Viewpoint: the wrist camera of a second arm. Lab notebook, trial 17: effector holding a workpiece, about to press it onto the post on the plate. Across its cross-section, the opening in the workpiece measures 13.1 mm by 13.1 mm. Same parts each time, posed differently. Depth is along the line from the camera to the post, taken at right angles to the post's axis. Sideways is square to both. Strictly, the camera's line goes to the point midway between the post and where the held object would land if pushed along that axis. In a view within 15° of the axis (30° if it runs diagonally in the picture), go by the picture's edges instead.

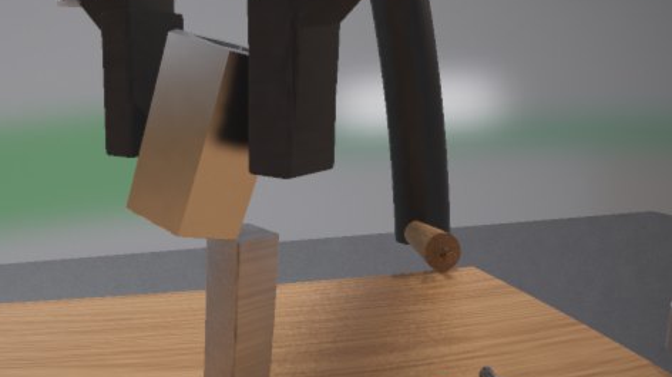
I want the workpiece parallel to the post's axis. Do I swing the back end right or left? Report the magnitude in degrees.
16 degrees left

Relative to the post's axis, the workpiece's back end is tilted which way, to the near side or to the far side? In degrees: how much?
7 degrees to the near side

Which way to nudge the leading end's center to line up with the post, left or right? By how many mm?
13.7 mm right
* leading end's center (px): [184, 213]
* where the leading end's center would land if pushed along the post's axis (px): [184, 231]
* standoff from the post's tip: 4.4 mm

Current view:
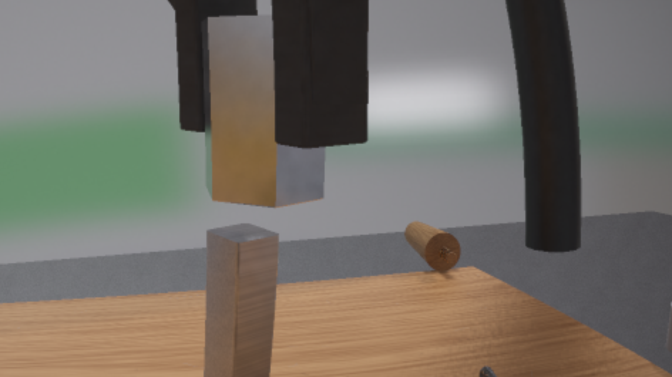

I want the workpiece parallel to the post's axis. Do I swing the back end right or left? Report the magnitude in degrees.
0 degrees

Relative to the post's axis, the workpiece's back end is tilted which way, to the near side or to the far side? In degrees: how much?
1 degree to the near side

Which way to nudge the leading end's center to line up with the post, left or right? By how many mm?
4.5 mm left
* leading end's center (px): [262, 192]
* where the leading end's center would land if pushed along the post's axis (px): [261, 229]
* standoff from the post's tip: 8.8 mm

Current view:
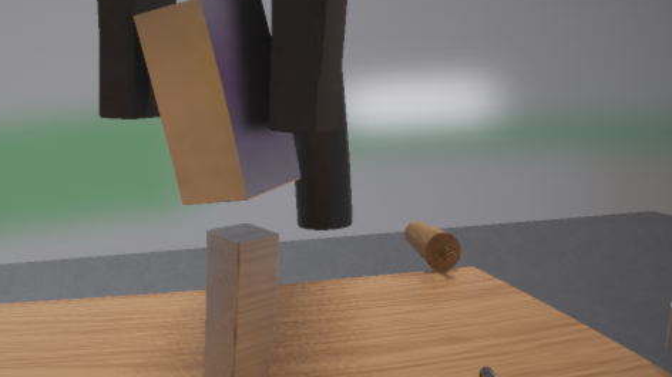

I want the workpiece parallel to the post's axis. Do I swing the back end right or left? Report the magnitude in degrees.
12 degrees right

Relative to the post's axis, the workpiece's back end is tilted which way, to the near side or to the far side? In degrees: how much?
4 degrees to the near side

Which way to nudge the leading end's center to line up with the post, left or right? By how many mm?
1.3 mm right
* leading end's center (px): [237, 183]
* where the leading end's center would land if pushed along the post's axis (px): [236, 238]
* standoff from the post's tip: 12.4 mm

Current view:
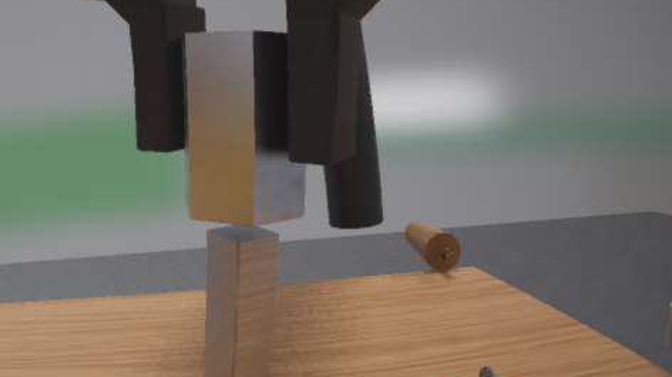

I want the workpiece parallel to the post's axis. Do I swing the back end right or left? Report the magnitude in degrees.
0 degrees

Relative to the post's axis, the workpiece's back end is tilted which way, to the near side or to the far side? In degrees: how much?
0 degrees

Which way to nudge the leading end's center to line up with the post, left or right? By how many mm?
0.1 mm right
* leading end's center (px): [242, 210]
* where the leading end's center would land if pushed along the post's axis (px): [242, 232]
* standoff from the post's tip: 5.1 mm

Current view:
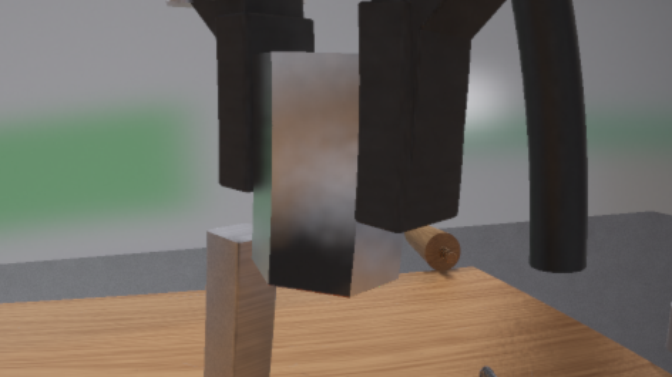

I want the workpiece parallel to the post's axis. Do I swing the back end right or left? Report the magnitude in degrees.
0 degrees

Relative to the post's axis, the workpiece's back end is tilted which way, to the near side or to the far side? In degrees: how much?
0 degrees

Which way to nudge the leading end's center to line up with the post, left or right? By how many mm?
17.5 mm left
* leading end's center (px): [323, 269]
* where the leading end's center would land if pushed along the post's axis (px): [323, 270]
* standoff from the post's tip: 0.1 mm

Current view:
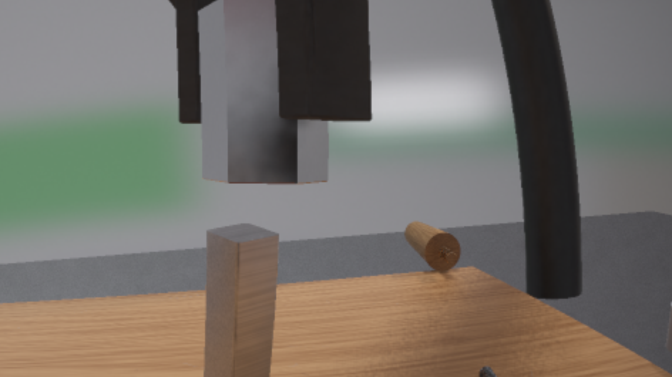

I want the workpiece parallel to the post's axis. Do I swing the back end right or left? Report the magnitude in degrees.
1 degree right

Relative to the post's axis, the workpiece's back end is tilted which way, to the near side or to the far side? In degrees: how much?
7 degrees to the far side

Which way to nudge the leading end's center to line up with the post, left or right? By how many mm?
4.9 mm left
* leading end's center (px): [265, 180]
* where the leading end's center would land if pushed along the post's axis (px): [263, 230]
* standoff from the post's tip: 12.0 mm

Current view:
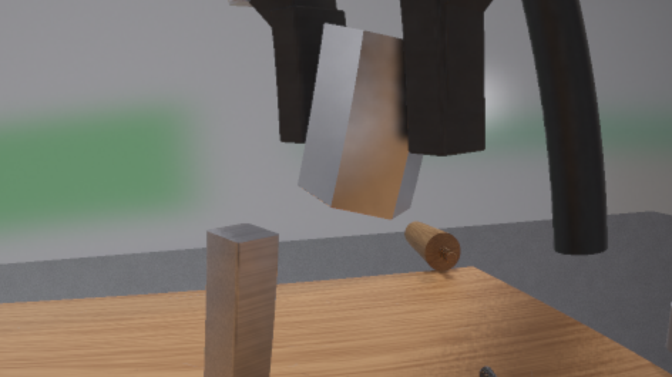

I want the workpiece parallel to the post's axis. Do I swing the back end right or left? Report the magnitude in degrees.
9 degrees left

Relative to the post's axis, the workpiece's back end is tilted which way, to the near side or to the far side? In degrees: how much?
5 degrees to the near side

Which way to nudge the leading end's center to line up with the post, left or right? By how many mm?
26.7 mm left
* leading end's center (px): [354, 197]
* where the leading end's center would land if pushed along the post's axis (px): [352, 225]
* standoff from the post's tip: 7.0 mm
